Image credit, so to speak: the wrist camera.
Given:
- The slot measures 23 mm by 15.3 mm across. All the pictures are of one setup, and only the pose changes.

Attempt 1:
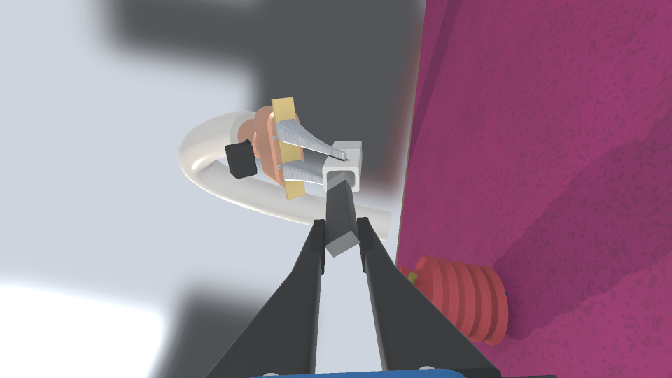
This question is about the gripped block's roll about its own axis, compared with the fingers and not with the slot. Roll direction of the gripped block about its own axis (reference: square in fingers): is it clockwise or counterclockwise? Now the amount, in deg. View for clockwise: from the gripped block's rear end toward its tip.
Counterclockwise, 31°
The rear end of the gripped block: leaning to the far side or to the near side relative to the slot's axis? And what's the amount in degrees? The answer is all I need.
Near side, 2°
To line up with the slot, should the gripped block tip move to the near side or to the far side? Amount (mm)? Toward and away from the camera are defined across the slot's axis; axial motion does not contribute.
Far side, 5 mm
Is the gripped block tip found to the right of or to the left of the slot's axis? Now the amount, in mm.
Left, 1 mm
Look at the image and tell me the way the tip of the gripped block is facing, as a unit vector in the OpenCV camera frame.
[-0.01, -0.40, 0.92]
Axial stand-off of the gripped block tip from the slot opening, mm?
14 mm

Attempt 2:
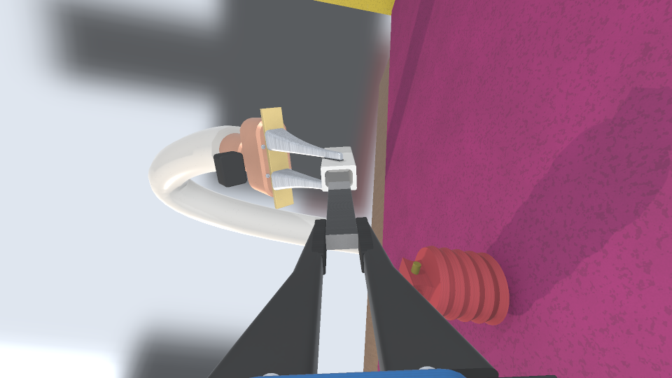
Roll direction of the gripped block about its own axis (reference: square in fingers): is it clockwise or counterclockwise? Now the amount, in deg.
0°
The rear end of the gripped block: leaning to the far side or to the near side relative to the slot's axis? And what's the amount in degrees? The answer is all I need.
0°
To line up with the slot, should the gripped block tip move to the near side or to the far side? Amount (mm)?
0 mm
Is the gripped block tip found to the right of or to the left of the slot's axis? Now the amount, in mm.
0 mm
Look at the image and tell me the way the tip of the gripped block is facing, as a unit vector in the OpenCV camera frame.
[-0.01, -0.33, 0.94]
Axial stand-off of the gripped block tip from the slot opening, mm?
Hard to tell from this far: probably 0 to 25 mm. A closer look would settle it.

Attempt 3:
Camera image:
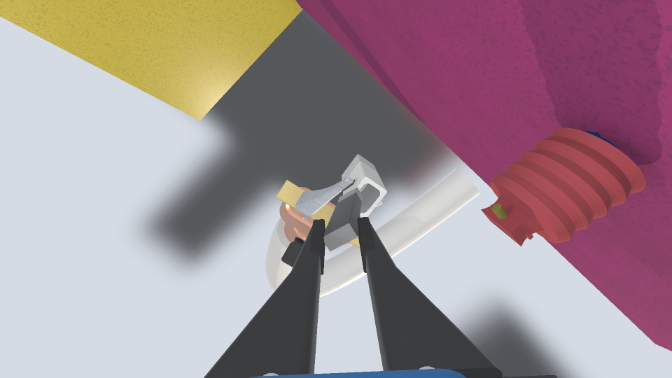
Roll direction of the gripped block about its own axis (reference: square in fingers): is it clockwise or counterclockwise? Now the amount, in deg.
Counterclockwise, 28°
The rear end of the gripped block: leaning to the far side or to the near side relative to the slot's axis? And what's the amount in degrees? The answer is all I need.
Near side, 8°
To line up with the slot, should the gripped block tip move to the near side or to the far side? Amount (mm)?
Far side, 4 mm
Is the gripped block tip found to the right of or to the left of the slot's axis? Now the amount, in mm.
Left, 10 mm
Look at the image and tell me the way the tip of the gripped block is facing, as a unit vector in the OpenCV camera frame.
[0.12, -0.21, 0.97]
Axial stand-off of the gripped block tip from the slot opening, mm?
1 mm

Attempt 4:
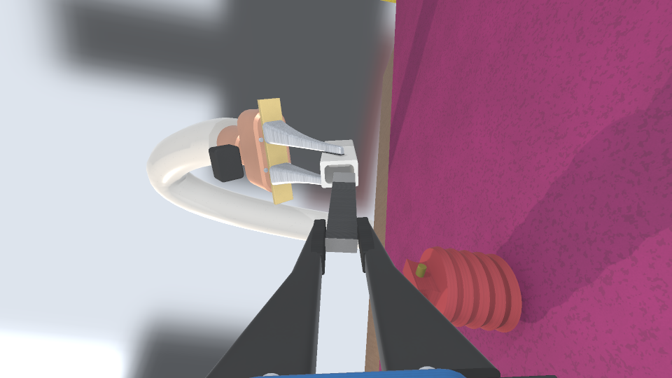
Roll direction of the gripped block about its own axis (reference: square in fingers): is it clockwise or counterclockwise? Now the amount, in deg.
Clockwise, 4°
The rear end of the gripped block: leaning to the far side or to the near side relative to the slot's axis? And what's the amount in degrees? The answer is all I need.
Far side, 5°
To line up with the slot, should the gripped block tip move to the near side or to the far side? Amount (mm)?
0 mm
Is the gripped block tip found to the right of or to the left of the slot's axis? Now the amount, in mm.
Right, 4 mm
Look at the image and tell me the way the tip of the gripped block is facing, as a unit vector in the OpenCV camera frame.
[0.04, -0.43, 0.90]
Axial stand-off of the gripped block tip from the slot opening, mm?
Hard to tell from this far: probably 0 to 12 mm. A closer look would settle it.

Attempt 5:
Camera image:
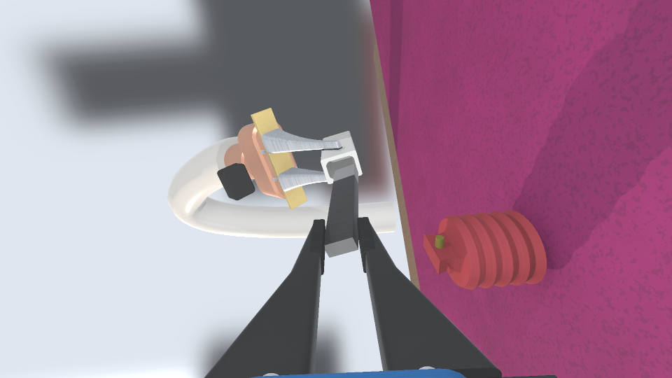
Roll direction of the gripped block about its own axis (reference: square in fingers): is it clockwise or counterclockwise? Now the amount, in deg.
Counterclockwise, 20°
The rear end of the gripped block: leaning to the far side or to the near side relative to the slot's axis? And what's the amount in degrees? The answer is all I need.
Far side, 7°
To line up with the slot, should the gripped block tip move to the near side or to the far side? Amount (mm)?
Far side, 2 mm
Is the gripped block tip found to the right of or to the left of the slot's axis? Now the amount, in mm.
Right, 3 mm
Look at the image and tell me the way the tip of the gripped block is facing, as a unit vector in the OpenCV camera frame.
[0.07, -0.50, 0.87]
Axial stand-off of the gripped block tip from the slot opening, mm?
Hard to tell from this far: probably 0 to 20 mm. A closer look would settle it.

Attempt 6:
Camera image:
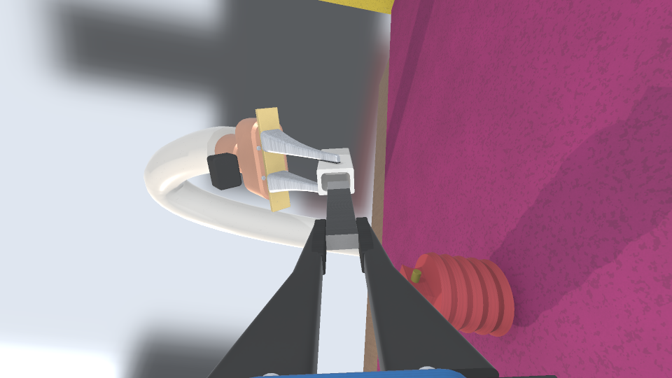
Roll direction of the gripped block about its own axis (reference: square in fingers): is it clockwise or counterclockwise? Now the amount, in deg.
0°
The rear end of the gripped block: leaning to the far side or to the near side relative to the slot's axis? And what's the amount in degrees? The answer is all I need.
0°
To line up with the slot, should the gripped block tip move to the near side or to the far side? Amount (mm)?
0 mm
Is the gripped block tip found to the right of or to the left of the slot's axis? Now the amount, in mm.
Right, 2 mm
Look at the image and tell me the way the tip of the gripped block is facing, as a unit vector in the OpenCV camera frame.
[-0.02, -0.33, 0.94]
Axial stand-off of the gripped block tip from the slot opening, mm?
Hard to tell from this far: probably 0 to 15 mm. A closer look would settle it.

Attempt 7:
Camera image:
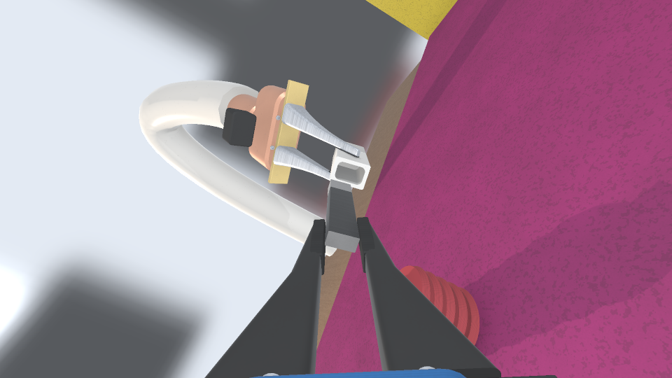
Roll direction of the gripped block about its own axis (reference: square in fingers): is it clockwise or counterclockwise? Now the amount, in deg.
Clockwise, 19°
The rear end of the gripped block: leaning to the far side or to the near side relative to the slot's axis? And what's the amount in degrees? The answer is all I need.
0°
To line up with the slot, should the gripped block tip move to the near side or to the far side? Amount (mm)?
Near side, 5 mm
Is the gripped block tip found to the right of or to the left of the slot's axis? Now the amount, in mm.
Left, 8 mm
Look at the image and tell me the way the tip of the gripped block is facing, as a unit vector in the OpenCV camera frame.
[-0.01, -0.33, 0.94]
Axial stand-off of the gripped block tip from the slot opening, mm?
Hard to tell from this far: probably 0 to 23 mm. A closer look would settle it.

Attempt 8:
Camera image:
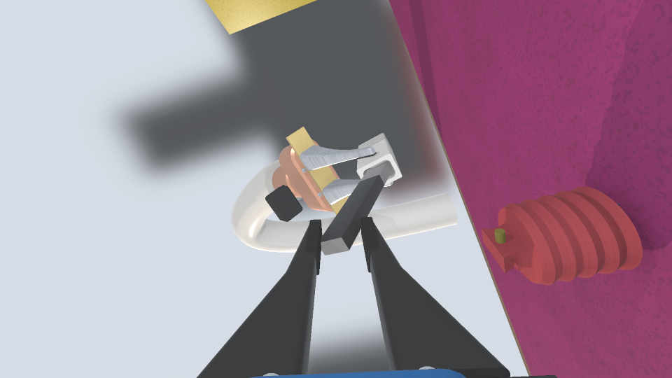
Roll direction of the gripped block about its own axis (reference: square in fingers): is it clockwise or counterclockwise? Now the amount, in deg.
Counterclockwise, 29°
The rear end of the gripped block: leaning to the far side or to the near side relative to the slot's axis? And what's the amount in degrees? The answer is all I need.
Far side, 6°
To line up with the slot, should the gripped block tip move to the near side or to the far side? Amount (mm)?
Far side, 6 mm
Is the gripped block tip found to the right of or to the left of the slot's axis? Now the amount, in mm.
0 mm
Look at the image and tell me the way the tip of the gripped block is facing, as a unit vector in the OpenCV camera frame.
[0.39, -0.49, 0.78]
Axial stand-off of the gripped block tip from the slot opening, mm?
13 mm
